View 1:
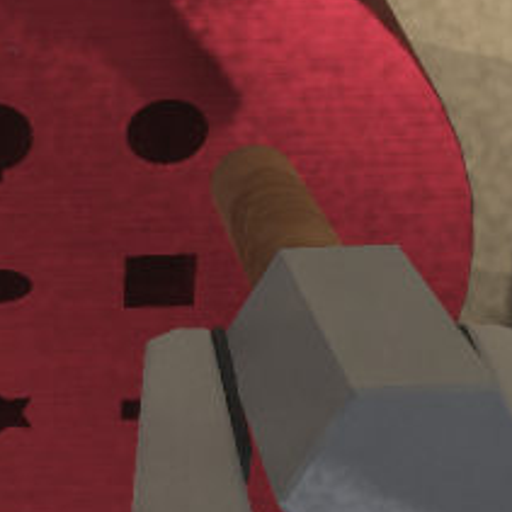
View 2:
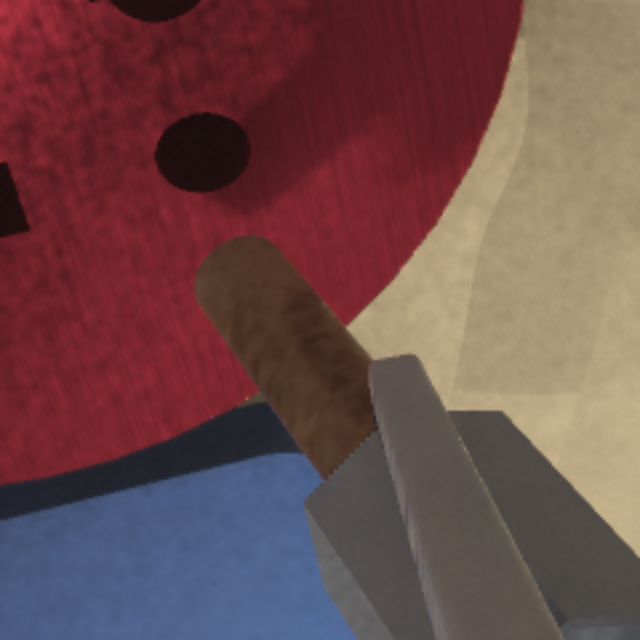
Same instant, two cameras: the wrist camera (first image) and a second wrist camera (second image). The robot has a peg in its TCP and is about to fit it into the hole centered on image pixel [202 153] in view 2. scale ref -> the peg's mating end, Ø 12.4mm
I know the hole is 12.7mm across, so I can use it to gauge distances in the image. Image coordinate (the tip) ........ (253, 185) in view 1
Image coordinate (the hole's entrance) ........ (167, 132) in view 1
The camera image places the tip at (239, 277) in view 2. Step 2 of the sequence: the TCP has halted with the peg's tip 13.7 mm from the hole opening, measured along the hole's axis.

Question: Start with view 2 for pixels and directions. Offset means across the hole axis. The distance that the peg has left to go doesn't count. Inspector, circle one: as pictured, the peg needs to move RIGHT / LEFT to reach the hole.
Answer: Left

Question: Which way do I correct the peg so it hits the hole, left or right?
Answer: left

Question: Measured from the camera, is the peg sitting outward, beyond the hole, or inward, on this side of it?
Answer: Outward
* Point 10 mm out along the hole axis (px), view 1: (176, 174)
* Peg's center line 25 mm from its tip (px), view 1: (297, 268)
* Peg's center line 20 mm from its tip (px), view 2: (313, 372)
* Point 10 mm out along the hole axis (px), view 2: (212, 196)
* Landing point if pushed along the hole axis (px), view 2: (224, 214)
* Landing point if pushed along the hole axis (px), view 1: (235, 125)
